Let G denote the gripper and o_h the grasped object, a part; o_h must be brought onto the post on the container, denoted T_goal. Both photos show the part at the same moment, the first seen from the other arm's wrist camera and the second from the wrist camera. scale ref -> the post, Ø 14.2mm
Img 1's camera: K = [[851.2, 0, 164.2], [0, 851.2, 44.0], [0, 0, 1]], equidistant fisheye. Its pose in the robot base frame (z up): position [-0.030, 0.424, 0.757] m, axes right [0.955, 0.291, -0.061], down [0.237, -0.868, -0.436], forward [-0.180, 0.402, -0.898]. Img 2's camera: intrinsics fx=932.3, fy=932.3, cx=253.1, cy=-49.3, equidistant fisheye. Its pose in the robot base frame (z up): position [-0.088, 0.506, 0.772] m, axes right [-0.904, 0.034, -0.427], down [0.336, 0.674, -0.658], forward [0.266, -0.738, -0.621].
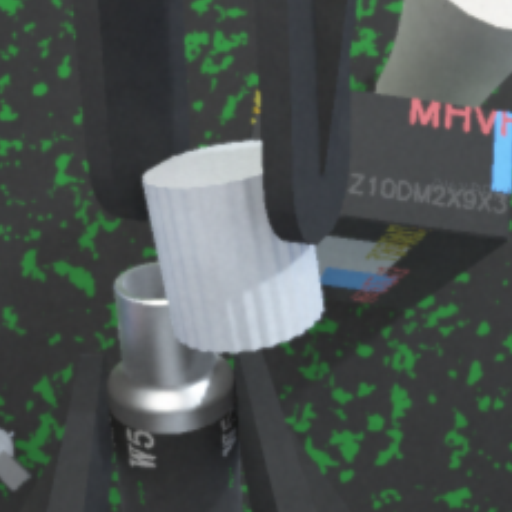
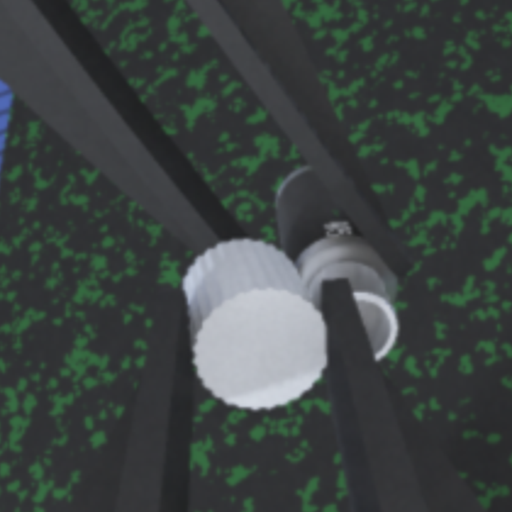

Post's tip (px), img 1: (162, 280)
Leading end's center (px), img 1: (248, 317)
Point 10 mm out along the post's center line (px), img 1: (156, 217)
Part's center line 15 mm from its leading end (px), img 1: (228, 207)
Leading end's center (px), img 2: (241, 294)
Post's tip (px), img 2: (356, 331)
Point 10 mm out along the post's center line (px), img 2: (364, 358)
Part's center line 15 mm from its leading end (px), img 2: (256, 333)
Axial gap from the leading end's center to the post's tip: 2.1 mm
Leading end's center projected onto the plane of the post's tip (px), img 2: (241, 289)
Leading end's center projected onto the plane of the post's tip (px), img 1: (248, 331)

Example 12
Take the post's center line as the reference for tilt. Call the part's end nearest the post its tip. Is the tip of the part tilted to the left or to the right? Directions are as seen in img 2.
The tip is tilted to the left.

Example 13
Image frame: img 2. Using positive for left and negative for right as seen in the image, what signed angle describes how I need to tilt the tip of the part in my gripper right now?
-7.5°

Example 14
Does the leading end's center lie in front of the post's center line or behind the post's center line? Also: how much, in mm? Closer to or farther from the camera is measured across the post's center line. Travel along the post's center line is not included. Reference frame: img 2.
In front, 11.2 mm

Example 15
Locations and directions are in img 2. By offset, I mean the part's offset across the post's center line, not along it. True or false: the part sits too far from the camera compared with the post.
False

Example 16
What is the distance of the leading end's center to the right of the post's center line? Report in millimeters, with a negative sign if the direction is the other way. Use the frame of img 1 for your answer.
11.3

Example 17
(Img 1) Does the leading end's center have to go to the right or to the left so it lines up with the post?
Left
